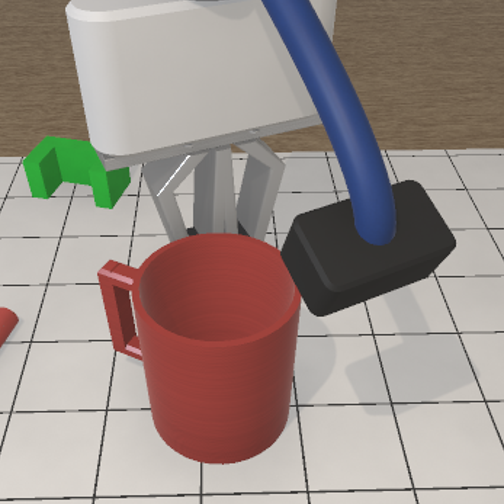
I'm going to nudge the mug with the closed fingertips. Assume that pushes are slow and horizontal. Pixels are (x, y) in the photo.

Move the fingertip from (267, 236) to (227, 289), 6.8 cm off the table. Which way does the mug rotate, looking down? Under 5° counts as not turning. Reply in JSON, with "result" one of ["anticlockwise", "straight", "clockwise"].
{"result": "straight"}
